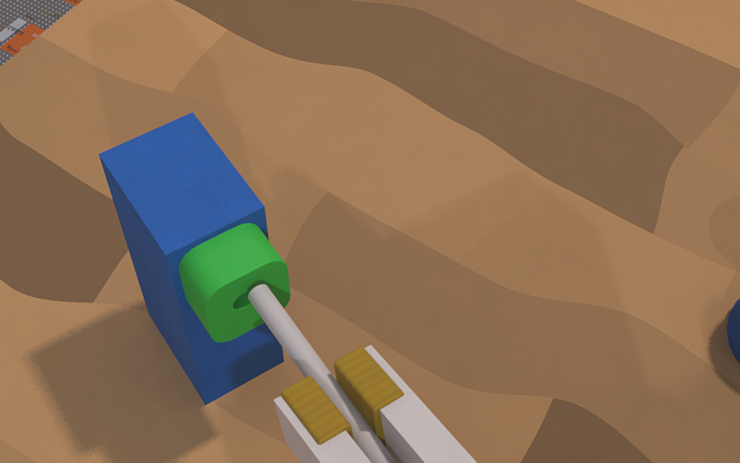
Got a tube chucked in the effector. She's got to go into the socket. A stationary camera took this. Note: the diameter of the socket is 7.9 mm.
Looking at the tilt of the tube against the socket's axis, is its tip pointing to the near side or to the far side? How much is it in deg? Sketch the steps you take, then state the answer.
Tip at [258, 292]
50 mm back along its center line: [345, 413]
If it were straight, that would be at [345, 416]
The difference has a component of 1.9 px to the near side
At about 1.39 px/mm, that's 1.9 / 1.39 = 1.4 mm
Its rear end leans asin(1.4 / 50) = 2° that way, so its tip points to the far side
Answer: Far side, 2°
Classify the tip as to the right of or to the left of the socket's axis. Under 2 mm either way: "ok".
Right
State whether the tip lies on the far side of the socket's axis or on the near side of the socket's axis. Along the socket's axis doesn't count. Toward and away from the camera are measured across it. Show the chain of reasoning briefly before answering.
Tip at [258, 292], socket at [244, 300]
Gap along the axis ≈ 2.9 mm
Pushed straight in, it lands at [253, 286]
Its miss has a component of 6.8 px to the near side
Scale that way ≈ 1.68 px/mm
Offset = 6.8 / 1.68 = 4.0 mm
Answer: Near side
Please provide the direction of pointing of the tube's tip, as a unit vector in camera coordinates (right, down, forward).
[-0.55, -0.65, 0.52]
